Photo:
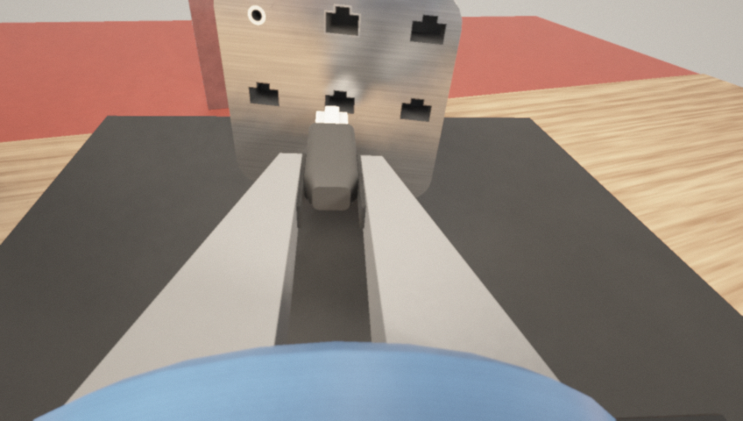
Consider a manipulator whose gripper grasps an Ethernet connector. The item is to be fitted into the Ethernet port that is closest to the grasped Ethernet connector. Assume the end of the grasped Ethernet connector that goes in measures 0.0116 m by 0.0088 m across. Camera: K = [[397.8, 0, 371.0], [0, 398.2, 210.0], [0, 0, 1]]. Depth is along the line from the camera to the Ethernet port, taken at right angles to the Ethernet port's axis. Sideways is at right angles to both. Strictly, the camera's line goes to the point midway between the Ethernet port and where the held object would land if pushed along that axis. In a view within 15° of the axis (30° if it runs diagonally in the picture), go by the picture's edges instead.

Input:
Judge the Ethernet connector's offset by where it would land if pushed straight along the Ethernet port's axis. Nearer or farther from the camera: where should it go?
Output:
nearer
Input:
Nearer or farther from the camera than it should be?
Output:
farther
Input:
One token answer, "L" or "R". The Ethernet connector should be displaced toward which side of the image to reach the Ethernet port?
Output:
R
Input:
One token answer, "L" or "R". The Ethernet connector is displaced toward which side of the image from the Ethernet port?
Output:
L
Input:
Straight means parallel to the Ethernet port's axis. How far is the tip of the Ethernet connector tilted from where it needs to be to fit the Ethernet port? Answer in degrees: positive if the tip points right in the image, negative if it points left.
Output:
-8°
